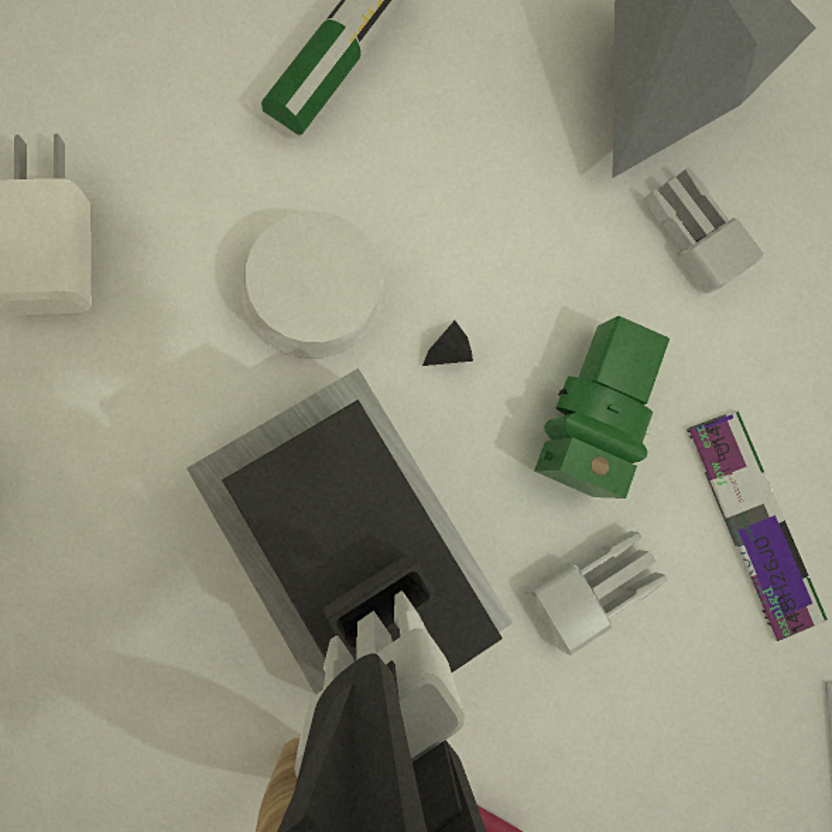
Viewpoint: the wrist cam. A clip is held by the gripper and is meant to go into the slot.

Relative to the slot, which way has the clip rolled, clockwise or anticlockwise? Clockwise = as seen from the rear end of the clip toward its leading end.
anticlockwise
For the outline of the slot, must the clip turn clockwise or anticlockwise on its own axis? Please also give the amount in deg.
clockwise, 4.1°
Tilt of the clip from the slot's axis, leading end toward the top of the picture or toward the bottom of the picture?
up
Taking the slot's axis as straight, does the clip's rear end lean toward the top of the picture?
no
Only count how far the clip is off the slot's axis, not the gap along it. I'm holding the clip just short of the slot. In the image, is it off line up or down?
down
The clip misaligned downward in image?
Yes
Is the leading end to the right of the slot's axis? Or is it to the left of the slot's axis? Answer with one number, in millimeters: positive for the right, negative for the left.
-3.3
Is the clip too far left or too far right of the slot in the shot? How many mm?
Left, 3.3 mm
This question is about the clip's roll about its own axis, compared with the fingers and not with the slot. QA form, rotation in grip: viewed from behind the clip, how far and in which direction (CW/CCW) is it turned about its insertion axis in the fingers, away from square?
3.9° CW
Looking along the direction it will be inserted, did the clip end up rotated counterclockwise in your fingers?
No
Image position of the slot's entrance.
(383,609)
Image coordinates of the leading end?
(374,628)
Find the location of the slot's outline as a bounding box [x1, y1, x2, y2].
[334, 568, 432, 650]
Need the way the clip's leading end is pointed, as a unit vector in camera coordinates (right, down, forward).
[0.05, 0.00, 1.00]
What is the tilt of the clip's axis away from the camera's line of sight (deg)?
20.7°
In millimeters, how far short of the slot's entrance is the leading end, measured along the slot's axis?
Can't tell exactly from nearly end-on: probably 1 to 16 mm. A side view would help.
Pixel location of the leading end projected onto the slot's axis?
(390,618)
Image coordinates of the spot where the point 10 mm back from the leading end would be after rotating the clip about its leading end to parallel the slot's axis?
(381,640)
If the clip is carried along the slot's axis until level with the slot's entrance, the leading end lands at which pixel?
(368,618)
